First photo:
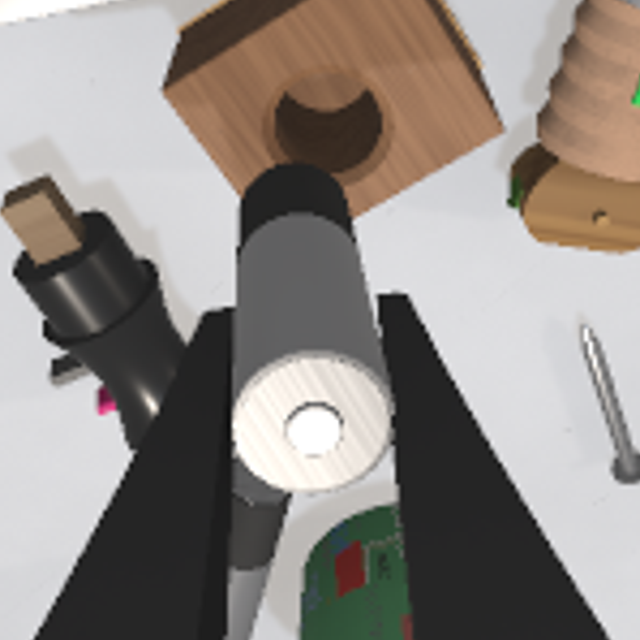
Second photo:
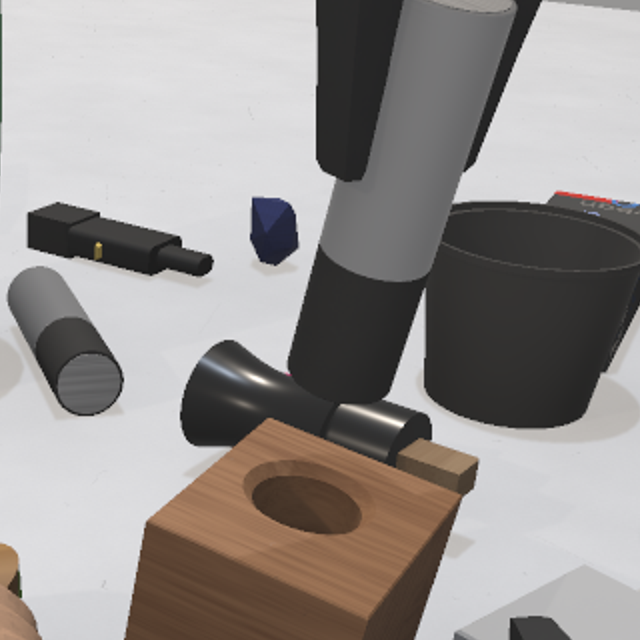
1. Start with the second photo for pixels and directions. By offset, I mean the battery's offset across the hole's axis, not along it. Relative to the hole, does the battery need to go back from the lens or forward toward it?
Forward toward the lens, 9.5 mm.

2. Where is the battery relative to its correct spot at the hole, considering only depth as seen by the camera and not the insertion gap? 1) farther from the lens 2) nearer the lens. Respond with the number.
1

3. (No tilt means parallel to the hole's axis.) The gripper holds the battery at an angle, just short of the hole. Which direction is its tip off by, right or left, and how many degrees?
Left, 2 degrees

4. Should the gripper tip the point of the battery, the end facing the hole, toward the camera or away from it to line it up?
Toward the camera
